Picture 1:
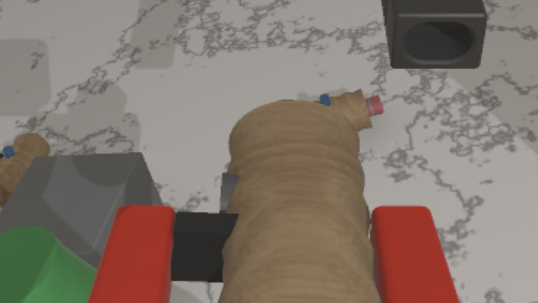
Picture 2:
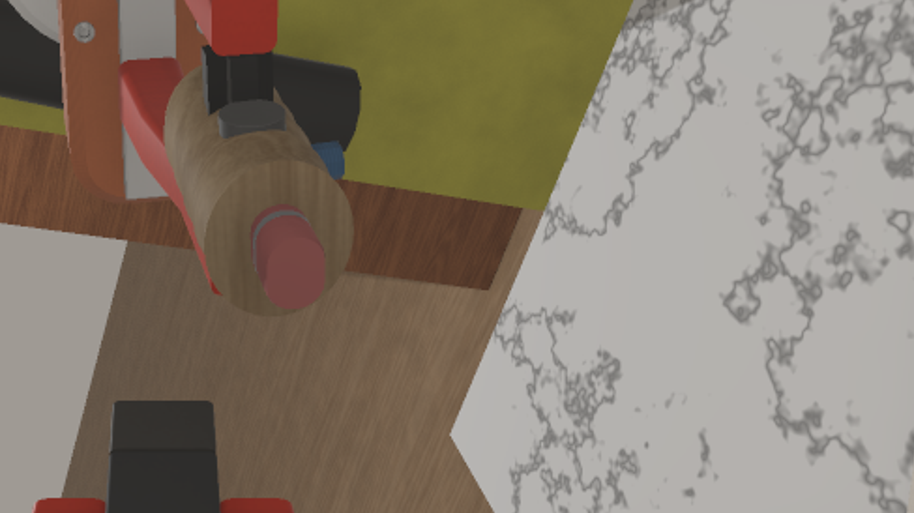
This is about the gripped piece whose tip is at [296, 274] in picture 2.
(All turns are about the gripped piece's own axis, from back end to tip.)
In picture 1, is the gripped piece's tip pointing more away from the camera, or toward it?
away

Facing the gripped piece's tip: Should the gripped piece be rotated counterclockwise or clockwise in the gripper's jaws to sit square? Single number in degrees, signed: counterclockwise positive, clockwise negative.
-3
